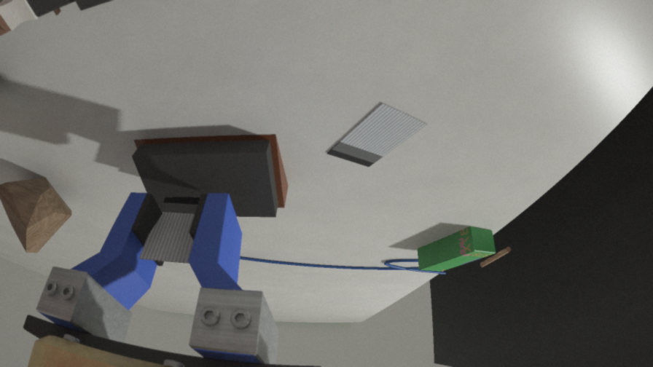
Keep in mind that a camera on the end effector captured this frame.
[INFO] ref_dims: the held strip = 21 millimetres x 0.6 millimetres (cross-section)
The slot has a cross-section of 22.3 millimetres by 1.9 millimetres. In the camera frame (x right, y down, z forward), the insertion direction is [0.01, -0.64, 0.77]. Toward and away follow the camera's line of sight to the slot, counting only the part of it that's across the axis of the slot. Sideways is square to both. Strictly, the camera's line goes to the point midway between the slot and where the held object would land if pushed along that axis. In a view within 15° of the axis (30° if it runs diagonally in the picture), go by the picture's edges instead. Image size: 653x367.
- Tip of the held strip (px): (189, 199)
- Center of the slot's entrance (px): (194, 199)
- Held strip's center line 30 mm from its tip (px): (172, 248)
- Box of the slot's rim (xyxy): [171, 197, 219, 201]
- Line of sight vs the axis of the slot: 48°
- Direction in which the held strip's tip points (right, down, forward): [-0.14, -0.52, 0.84]
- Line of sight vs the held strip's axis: 37°
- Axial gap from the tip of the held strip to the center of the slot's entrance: 3.7 mm
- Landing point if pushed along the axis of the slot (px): (192, 193)
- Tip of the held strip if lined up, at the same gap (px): (191, 205)
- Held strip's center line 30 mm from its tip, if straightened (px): (165, 257)
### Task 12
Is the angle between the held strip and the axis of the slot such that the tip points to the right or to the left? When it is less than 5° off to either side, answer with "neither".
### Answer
neither
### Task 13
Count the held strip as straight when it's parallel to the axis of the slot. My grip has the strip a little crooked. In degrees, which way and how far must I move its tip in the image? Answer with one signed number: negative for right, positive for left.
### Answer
-2°
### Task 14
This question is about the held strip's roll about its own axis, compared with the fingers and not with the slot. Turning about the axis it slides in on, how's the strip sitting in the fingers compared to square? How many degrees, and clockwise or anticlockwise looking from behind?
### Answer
9 degrees clockwise
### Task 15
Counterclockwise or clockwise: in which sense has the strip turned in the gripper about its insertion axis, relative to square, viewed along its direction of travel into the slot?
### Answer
Clockwise
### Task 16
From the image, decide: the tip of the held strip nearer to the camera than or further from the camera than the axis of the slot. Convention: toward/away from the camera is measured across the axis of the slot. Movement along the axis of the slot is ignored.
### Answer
Nearer
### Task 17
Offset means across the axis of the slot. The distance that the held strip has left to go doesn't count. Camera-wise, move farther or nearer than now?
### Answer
Farther
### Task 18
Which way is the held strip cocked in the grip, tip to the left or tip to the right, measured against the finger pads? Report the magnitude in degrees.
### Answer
Left, 8°
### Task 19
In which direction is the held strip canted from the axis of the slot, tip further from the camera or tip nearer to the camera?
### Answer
Further
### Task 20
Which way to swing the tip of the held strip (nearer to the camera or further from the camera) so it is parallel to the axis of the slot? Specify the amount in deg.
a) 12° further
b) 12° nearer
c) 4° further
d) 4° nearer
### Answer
b
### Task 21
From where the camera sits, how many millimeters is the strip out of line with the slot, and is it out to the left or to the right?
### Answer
1.9 mm, to the left
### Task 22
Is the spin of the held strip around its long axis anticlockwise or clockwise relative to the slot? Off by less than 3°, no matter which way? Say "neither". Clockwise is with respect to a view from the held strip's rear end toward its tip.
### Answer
Clockwise
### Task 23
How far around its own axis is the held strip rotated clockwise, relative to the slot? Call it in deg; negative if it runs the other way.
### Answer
9
